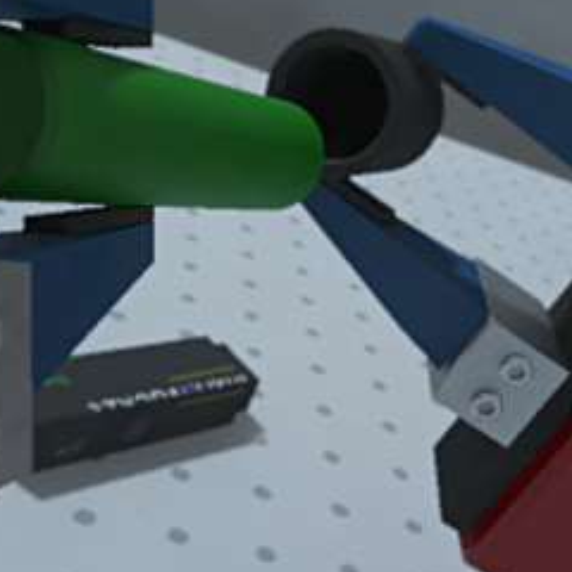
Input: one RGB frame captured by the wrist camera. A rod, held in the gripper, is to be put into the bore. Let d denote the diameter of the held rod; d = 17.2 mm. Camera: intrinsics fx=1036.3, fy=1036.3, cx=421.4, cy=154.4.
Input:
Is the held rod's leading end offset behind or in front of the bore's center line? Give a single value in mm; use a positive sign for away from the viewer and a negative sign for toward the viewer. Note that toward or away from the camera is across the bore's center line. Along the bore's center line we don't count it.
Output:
8.3

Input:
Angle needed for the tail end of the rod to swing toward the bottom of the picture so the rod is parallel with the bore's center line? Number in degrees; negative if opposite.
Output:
5

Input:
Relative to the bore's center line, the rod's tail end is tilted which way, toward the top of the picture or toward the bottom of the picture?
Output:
up

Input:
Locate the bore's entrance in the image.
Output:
(332, 102)

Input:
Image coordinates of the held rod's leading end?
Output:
(275, 156)

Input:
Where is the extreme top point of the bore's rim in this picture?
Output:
(332, 45)

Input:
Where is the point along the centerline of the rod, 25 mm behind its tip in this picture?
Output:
(193, 143)

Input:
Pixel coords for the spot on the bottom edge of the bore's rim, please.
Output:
(332, 160)

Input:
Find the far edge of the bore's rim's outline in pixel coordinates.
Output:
(279, 103)

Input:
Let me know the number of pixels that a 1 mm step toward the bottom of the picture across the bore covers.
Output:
6.4

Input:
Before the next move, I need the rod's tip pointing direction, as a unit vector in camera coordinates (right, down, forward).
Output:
[0.30, 0.07, 0.95]

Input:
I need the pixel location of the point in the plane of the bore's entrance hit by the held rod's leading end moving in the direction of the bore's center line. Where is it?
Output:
(283, 155)

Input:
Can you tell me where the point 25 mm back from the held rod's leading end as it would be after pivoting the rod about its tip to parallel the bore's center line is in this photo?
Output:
(194, 160)

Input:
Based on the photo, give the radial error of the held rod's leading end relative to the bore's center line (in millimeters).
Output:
11.7
